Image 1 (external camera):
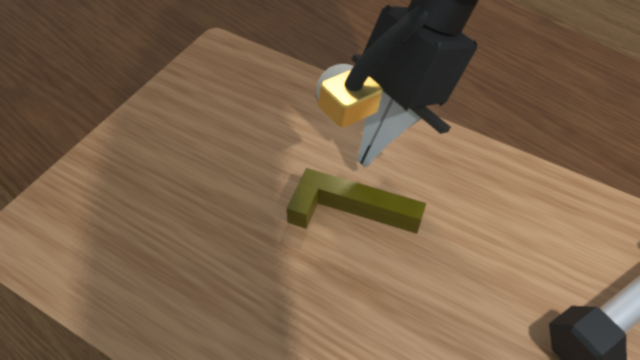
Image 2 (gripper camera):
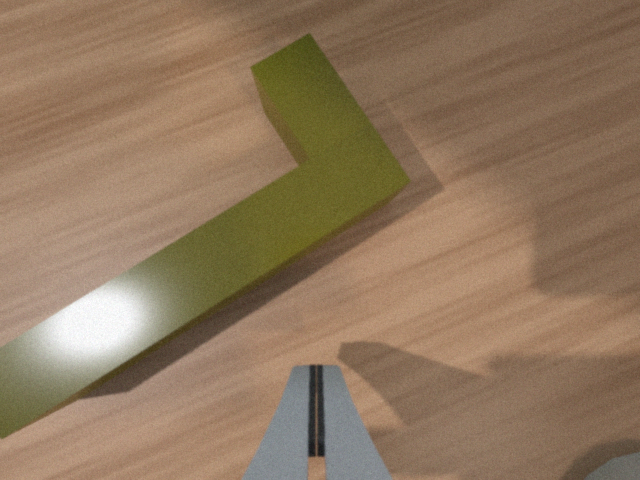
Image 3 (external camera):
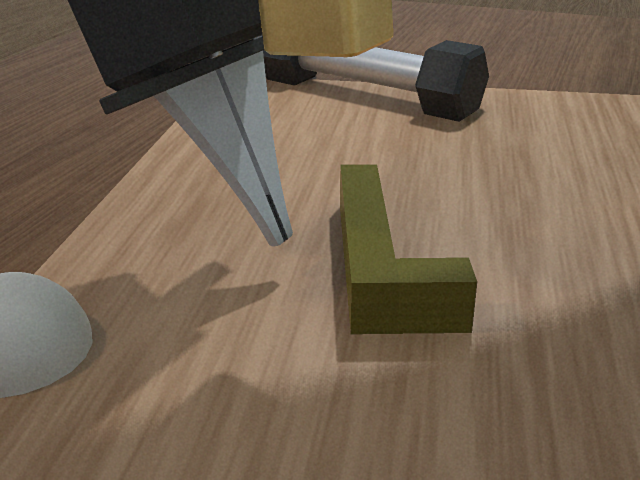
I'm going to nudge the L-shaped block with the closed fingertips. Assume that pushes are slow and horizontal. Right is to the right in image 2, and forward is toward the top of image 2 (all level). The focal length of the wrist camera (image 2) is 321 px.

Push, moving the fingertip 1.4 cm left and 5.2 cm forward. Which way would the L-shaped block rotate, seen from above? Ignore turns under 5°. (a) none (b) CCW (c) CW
b

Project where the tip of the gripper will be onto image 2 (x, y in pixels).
(266, 172)

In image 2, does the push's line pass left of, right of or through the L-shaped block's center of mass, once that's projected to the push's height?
Right of it
